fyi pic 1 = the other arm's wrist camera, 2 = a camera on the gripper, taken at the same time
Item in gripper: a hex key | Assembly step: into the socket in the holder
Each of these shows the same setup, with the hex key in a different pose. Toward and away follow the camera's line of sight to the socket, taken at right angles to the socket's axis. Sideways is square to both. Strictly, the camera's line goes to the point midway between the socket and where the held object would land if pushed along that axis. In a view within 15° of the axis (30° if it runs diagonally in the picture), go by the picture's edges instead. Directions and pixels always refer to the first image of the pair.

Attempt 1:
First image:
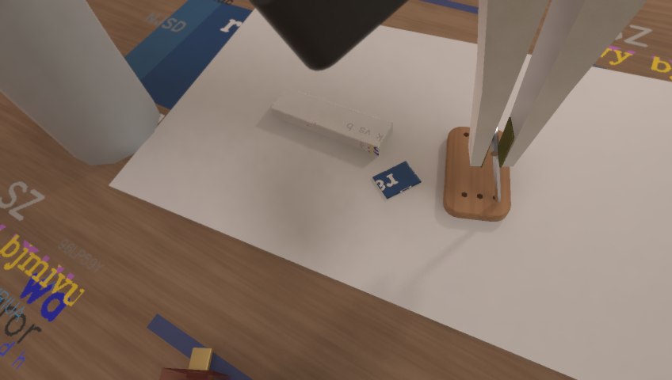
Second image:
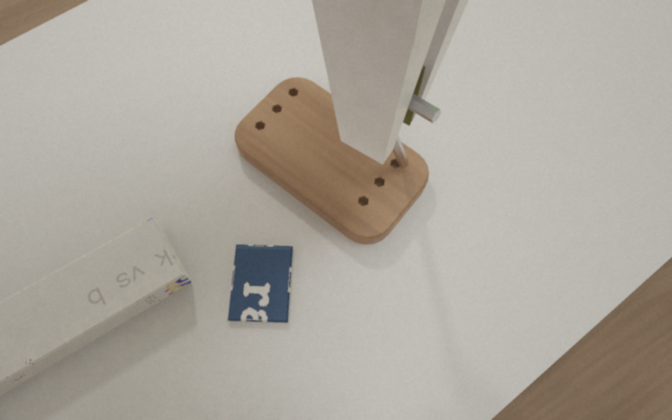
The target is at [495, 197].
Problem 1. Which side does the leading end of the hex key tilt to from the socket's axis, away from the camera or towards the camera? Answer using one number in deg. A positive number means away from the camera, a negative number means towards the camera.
-4
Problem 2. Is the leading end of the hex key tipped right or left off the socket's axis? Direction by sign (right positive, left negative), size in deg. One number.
17
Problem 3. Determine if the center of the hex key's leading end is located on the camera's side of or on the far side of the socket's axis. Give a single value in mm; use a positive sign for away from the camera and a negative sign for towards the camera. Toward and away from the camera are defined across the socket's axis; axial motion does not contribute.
-2.5
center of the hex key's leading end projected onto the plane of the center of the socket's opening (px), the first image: [497, 202]

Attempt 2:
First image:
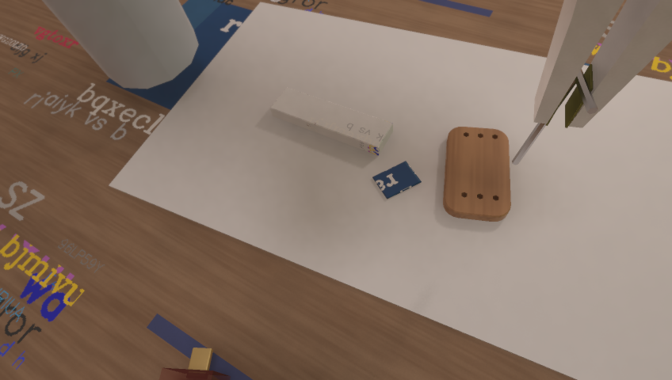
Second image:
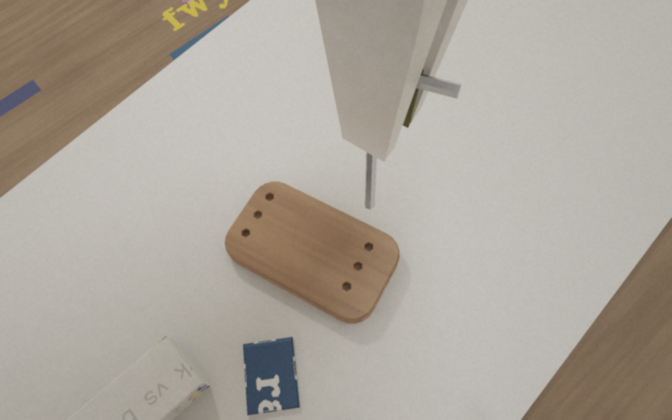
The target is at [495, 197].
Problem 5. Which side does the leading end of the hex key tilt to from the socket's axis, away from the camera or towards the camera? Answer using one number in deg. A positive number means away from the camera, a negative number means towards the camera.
-7
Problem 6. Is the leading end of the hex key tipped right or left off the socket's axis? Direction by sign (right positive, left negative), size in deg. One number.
-6
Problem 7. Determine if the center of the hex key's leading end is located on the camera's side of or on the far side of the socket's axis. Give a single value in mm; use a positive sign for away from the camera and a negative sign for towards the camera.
1.3
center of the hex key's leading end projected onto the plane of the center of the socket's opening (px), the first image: [498, 196]

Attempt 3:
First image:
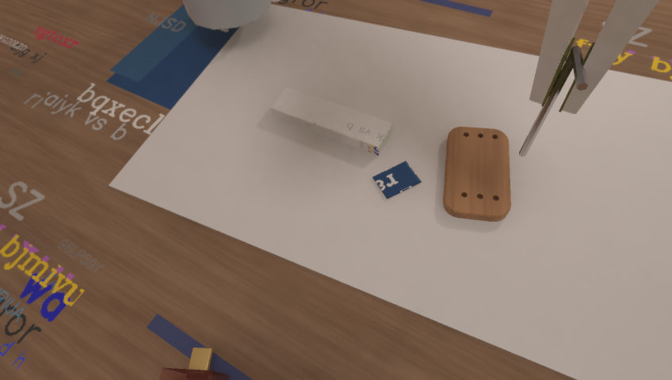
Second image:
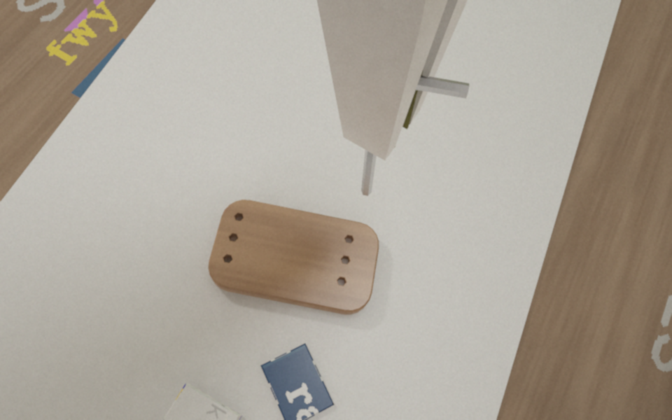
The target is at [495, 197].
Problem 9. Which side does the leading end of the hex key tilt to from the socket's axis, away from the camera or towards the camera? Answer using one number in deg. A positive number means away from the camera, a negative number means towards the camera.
-7
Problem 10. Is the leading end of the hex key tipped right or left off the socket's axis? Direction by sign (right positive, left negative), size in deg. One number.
-1
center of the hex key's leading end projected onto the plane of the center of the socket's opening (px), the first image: [500, 198]

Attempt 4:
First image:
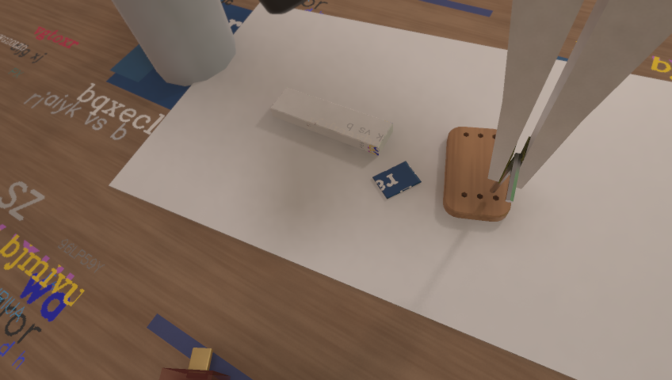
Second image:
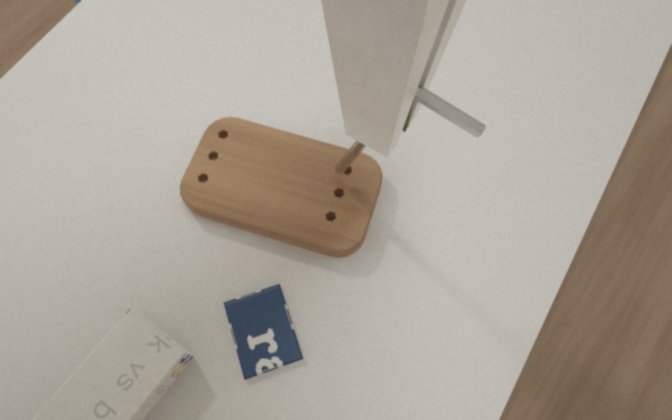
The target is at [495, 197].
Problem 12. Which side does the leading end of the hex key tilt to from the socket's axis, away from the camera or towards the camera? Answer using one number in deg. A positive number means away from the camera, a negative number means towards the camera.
16
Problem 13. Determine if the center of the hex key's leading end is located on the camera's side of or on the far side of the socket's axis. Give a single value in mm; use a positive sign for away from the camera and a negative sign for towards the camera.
0.8
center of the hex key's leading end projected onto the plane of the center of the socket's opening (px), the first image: [490, 194]

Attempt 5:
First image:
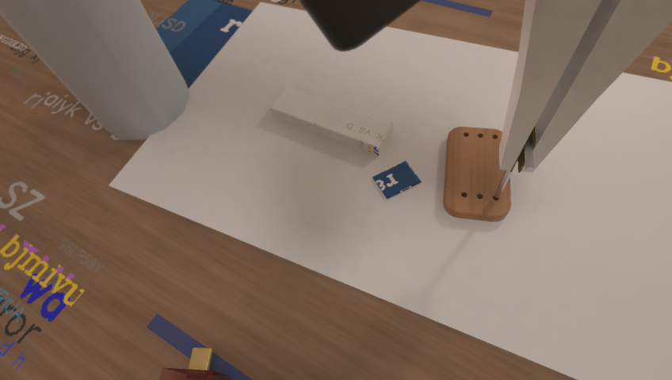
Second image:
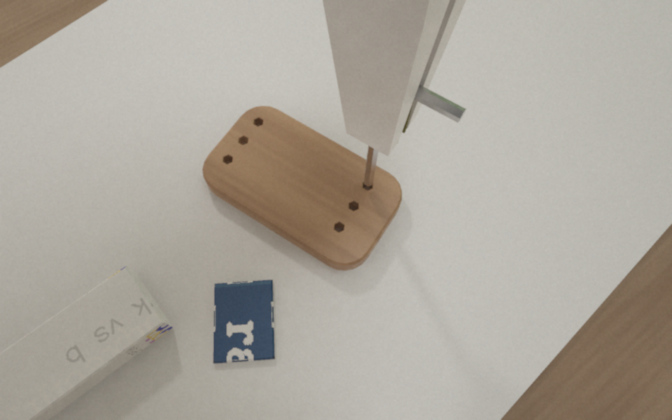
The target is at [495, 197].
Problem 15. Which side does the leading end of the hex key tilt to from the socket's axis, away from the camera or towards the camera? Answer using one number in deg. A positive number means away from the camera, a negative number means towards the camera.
0
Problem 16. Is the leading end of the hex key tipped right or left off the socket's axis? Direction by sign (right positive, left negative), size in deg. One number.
0
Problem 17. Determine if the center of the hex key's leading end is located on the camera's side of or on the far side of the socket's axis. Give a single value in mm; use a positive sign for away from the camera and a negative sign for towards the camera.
0.0
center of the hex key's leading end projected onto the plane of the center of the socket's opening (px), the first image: [495, 197]
